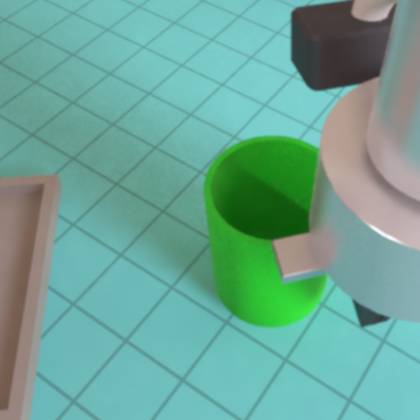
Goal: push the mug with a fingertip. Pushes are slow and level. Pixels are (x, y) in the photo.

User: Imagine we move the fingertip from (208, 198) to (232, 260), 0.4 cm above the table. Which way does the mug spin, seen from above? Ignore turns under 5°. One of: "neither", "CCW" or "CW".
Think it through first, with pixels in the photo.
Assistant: In the photo, it goes mostly down.
The center of mass is at (281, 236). Projected to the push's height, it's at (278, 266).
The push's line passes left of the center of mass.
Pushing down, left of the center of mass, turns it counterclockwise.
Answer: CCW
